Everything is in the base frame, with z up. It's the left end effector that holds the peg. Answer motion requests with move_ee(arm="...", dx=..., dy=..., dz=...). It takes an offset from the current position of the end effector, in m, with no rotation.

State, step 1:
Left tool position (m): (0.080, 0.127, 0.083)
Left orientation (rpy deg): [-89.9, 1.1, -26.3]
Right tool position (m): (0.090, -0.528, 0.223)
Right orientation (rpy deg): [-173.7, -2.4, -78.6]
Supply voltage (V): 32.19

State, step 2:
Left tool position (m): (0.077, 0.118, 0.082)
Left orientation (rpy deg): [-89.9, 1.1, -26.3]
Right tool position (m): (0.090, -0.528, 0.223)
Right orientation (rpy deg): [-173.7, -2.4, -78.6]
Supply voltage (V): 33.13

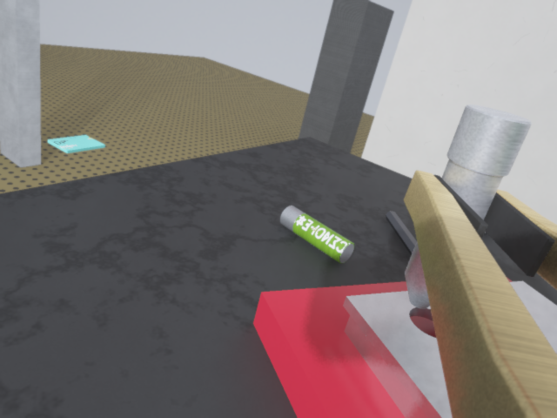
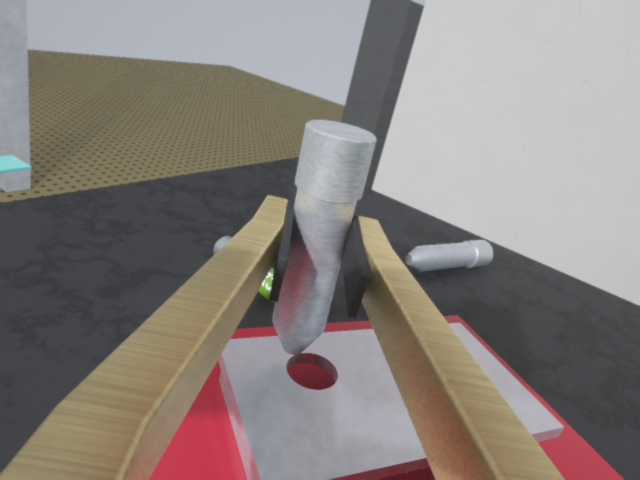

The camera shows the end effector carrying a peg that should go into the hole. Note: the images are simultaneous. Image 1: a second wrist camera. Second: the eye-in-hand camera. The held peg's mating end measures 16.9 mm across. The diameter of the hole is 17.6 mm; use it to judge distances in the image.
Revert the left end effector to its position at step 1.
move_ee(arm="left", dx=0.003, dy=0.009, dz=0.001)
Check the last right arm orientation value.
[-173.7, -2.4, -78.6]
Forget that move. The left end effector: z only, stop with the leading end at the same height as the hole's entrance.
move_ee(arm="left", dx=0.000, dy=0.000, dz=-0.007)
